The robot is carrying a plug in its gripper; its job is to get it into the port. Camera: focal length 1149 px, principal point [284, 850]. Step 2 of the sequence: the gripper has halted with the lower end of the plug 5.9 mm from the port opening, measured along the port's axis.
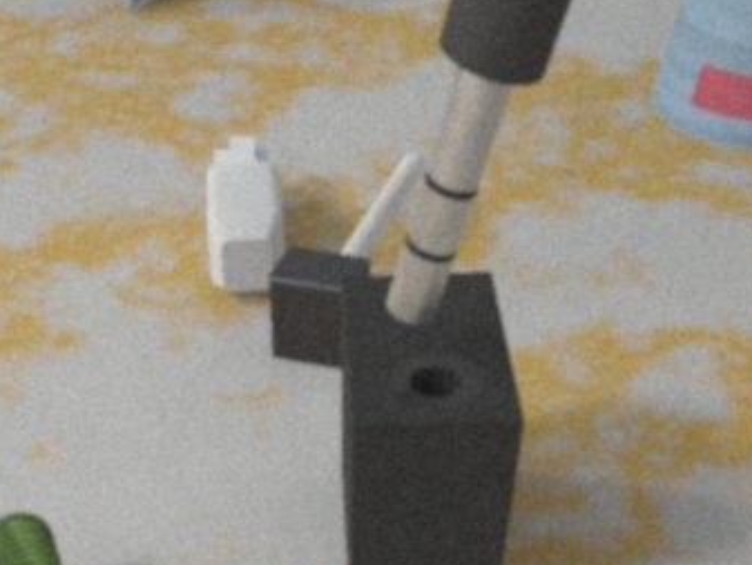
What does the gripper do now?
Tilt the plug's back end 14° to the left, pivoting on its tip. Move the plug 3.9 mm to the right and 5.1 mm nearer to the camera. Then slide it straight in.
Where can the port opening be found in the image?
[434, 382]
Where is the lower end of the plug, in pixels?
[408, 315]
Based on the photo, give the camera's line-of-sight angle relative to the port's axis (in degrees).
58°
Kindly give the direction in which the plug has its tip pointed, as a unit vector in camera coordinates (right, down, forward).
[-0.21, 0.53, 0.82]
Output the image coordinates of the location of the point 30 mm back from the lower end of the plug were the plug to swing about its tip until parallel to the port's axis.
[423, 42]
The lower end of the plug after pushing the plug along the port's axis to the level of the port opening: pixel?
[406, 358]
